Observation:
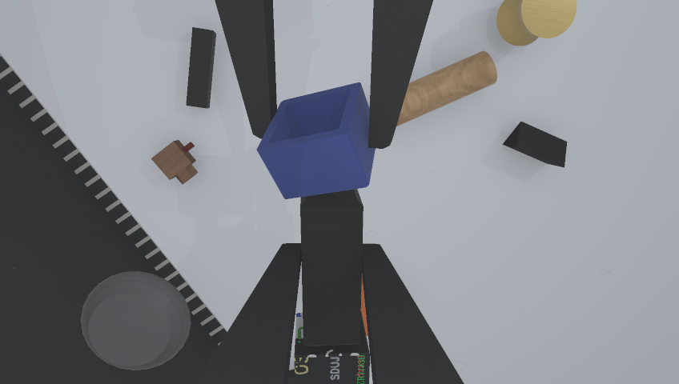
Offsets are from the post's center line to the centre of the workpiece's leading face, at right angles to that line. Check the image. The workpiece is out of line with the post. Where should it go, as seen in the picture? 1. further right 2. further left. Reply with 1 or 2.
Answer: 2
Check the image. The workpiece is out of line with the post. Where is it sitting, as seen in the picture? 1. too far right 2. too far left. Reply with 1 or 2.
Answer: 1
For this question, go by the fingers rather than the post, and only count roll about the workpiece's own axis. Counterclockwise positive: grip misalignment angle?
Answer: +4°
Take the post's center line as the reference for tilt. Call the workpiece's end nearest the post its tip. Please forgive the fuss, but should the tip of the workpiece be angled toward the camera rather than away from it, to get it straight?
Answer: Yes
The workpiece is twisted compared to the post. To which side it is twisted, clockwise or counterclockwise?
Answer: Clockwise
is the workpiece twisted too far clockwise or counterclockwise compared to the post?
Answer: clockwise
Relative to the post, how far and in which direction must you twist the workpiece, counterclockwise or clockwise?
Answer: Twist it 18° counterclockwise.
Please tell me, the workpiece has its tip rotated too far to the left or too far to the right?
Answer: Too far to the right.
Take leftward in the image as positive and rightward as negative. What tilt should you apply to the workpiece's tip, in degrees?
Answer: 20°
